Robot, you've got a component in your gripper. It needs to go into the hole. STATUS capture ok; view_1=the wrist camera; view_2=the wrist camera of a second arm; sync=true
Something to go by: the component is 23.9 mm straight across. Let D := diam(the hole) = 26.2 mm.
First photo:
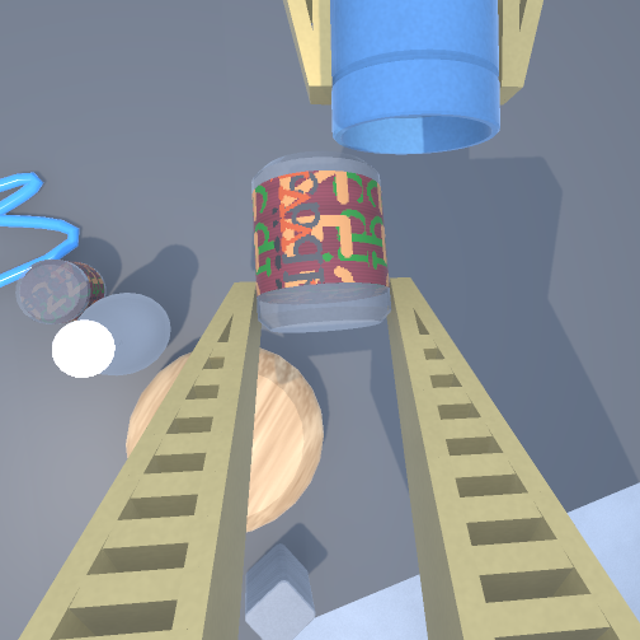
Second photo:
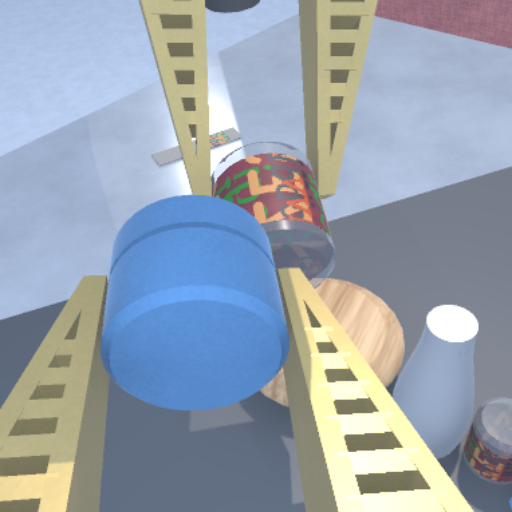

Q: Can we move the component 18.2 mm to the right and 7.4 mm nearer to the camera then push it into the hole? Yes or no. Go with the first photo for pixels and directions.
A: No. Tilt the component's back end 3° to the left and 11° further from the camera, pivoting on its leading end. Then make that move, and slide it straight in.
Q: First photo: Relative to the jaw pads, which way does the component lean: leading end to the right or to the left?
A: left
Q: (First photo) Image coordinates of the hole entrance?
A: (415,137)
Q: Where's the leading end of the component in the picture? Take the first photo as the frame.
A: (316,172)
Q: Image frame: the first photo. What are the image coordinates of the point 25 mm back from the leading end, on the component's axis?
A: (324,303)
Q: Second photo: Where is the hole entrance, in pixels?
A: (192,259)
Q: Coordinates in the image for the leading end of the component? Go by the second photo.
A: (280,275)
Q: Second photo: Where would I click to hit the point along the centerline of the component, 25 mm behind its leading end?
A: (262,188)
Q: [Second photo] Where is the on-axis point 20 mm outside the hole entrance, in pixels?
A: (190,198)
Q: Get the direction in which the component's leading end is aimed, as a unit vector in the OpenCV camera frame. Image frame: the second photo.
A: [0.13, 0.81, -0.57]
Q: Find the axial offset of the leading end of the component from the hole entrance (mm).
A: 4.5 mm
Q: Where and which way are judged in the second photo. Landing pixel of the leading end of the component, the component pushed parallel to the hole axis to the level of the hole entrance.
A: (283,290)
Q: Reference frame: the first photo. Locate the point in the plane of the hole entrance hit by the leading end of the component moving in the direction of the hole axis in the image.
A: (315,149)
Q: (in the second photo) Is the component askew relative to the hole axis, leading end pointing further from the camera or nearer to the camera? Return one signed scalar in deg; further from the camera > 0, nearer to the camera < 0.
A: 12
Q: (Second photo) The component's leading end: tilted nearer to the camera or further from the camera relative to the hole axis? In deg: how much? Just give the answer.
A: further, 12°
